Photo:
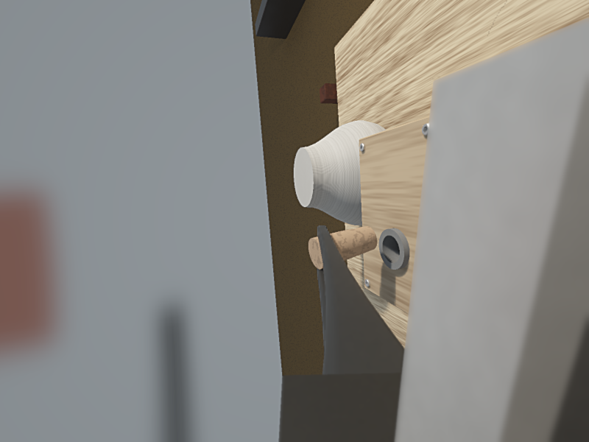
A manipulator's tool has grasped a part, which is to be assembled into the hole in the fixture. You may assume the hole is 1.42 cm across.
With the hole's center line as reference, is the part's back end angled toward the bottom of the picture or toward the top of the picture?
down
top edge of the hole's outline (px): (388, 235)
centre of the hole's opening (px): (390, 249)
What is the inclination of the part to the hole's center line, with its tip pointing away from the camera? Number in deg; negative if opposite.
3
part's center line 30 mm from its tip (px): (316, 253)
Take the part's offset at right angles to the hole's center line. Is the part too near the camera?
No
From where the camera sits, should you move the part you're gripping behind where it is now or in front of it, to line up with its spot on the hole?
In front
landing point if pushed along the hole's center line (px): (386, 235)
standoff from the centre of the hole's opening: 10.2 mm
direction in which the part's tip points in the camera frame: [0.90, -0.21, 0.37]
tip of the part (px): (369, 237)
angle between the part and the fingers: 66 degrees
